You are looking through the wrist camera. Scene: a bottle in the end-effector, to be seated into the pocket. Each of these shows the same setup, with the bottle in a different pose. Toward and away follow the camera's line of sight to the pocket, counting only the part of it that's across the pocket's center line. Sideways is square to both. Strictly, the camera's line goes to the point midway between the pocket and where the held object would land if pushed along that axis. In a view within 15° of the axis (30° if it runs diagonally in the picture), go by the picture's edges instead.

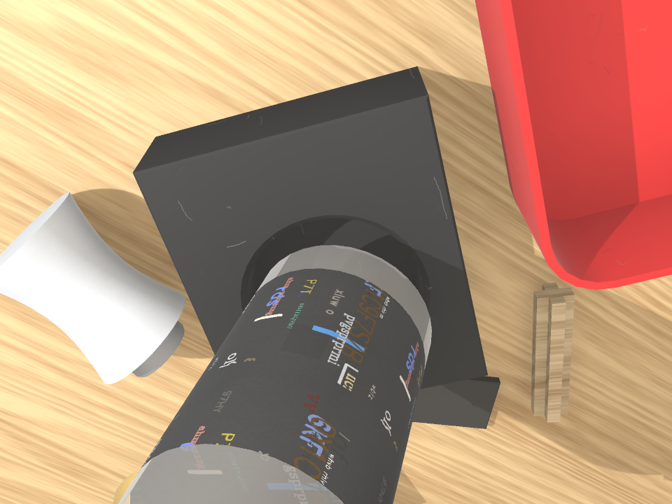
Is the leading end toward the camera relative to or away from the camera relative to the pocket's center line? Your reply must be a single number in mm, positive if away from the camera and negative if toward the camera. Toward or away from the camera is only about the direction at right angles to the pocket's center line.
2.2
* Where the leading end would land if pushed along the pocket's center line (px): [343, 305]
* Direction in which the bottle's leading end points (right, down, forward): [0.26, -0.49, 0.83]
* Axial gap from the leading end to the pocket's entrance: 7.3 mm

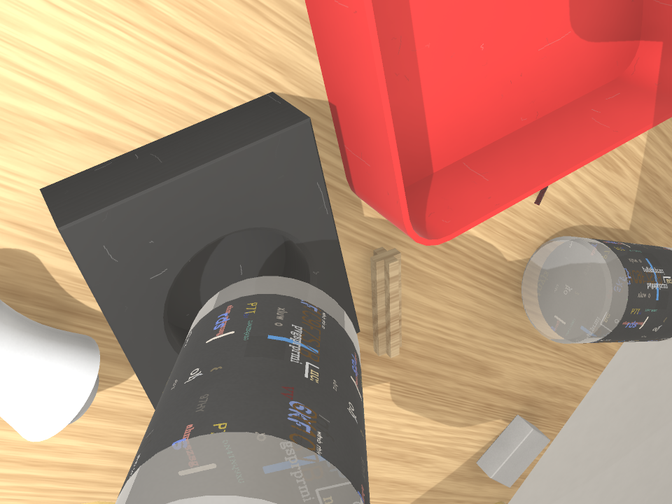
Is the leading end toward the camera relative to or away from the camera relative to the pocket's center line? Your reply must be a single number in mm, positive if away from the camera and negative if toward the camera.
-4.8
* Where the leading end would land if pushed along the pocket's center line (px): [232, 297]
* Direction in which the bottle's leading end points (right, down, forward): [0.00, -0.35, 0.94]
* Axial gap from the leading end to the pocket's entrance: 33.6 mm

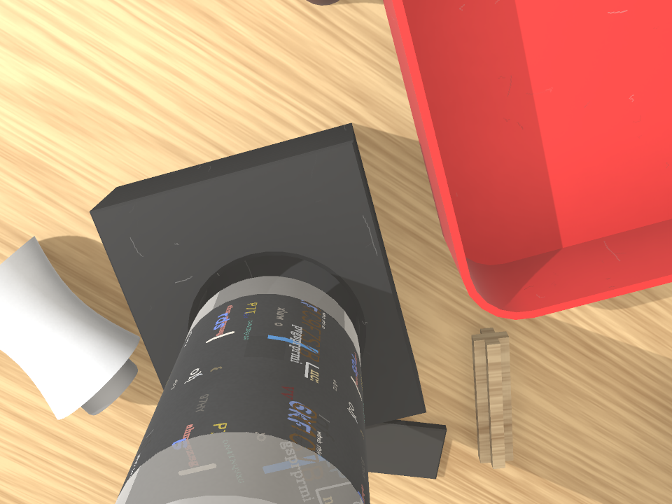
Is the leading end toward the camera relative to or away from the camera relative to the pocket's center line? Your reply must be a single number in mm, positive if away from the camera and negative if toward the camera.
0.0
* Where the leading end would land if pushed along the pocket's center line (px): [277, 334]
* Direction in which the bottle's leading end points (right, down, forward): [0.00, -0.35, 0.94]
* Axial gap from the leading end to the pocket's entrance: 12.0 mm

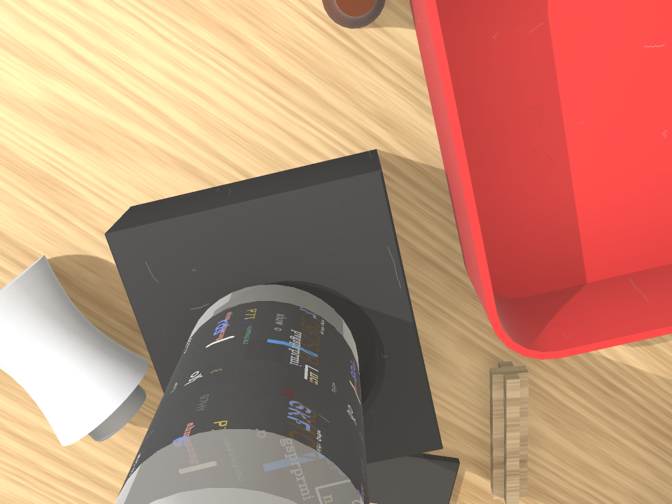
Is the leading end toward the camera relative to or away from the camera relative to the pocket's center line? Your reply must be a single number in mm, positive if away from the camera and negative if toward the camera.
-1.7
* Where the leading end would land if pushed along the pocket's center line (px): [273, 358]
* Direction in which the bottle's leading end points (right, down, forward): [-0.01, -0.31, 0.95]
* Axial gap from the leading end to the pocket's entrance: 2.2 mm

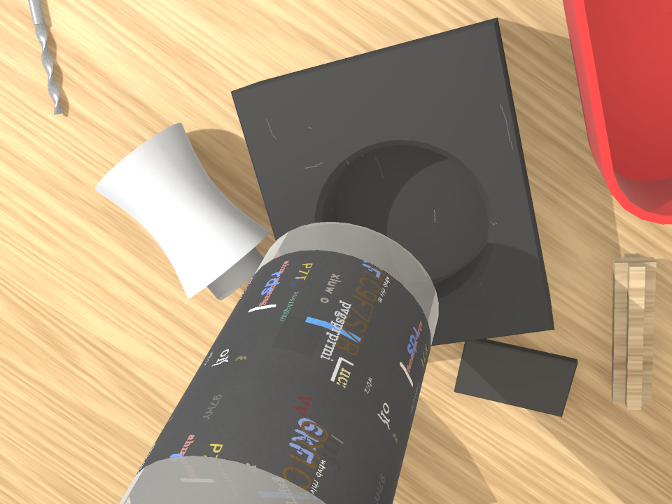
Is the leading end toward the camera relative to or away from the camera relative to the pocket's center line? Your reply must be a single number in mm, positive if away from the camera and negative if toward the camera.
14.3
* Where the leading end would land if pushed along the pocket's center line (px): [367, 258]
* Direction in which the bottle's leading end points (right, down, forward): [0.27, -0.59, 0.76]
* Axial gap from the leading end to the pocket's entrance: 29.4 mm

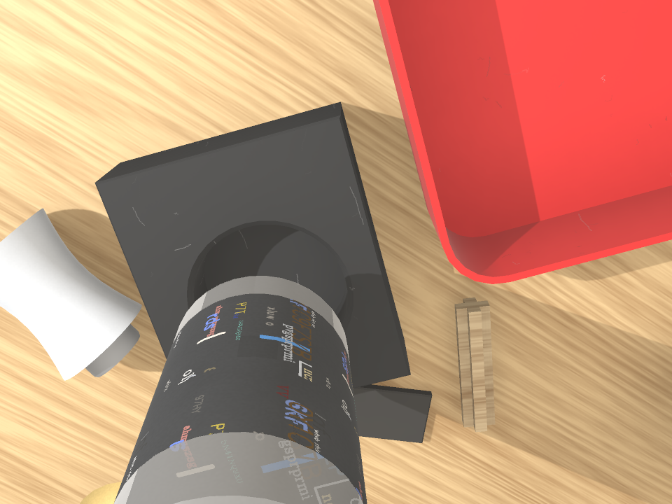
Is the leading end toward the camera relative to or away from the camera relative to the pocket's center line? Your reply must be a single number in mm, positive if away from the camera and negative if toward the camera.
3.9
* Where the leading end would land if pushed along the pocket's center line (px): [270, 310]
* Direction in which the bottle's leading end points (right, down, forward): [-0.04, -0.35, 0.93]
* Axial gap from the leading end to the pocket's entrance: 30.0 mm

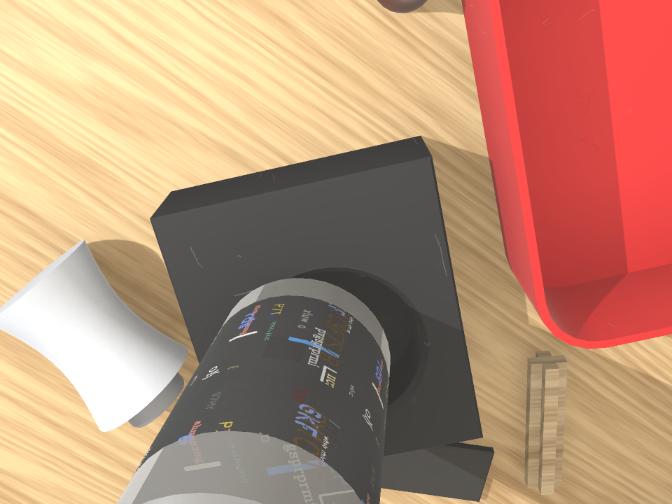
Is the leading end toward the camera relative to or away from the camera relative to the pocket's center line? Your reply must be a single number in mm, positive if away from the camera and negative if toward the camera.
-0.5
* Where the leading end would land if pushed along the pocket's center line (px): [305, 350]
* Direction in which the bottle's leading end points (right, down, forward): [0.11, -0.34, 0.93]
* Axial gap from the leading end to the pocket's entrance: 2.9 mm

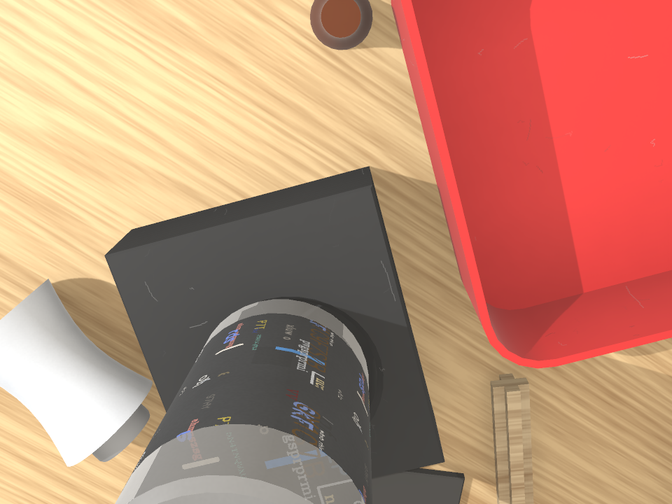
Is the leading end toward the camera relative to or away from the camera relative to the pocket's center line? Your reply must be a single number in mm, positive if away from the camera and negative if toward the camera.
-2.6
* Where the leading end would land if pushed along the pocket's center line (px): [284, 372]
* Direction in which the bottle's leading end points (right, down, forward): [0.03, -0.25, 0.97]
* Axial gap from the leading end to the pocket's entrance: 3.4 mm
